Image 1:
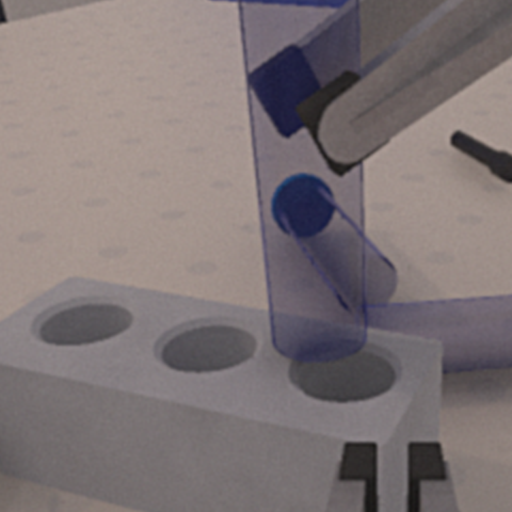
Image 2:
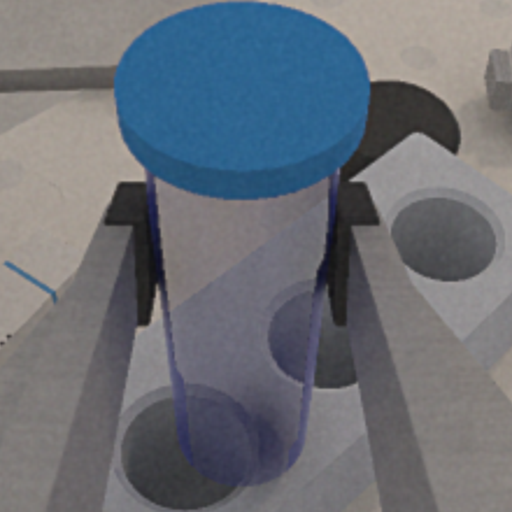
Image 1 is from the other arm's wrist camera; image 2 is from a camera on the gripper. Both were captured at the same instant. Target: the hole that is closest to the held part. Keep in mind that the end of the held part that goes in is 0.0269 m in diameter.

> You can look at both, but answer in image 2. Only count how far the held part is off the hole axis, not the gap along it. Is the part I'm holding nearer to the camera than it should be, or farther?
It's farther than it should be.
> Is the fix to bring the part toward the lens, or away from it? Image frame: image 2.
Toward the lens, 1.4 mm.
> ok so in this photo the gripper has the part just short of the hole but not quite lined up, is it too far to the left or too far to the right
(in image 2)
too far to the right
